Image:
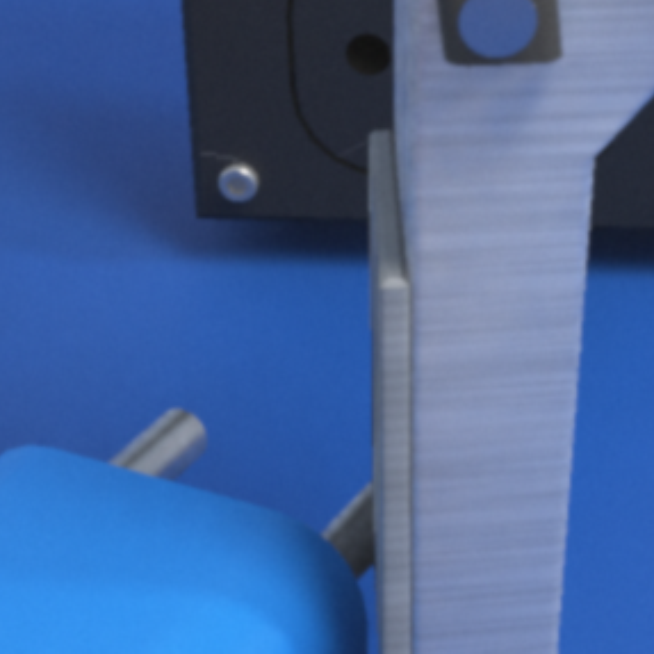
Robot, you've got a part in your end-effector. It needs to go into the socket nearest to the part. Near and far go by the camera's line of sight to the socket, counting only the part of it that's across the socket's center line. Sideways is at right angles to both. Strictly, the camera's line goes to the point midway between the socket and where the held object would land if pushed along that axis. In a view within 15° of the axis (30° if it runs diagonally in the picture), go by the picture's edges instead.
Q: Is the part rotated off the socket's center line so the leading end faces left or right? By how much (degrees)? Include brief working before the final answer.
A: Leading end at x=293, y=459
20 mm back along its center line: x=135, y=612
If it were straight, that would be at x=224, y=624
The difference has a component of 87.5 px left
At about 14.68 px/mm, that's 87.5 / 14.68 = 6.0 mm
Its rear end leans asin(6.0 / 20) = 17° that way, so its leading end points right
Answer: 17° right
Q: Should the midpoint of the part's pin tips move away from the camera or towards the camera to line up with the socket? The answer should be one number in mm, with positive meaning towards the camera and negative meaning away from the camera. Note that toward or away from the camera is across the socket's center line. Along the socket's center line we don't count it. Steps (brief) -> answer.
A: Leading end at x=293, y=459, socket at x=457, y=57
Gap along the axis ≈ 74.5 mm
Pushed straight in, it lands at x=457, y=65
Its miss has a component of 7.3 px away from the camera
Scale that way ≈ 8.53 px/mm
Offset = 7.3 / 8.53 = 0.9 mm
Answer: 0.9
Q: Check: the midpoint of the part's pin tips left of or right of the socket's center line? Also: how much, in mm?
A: 0.4 mm right
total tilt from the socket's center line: 19°
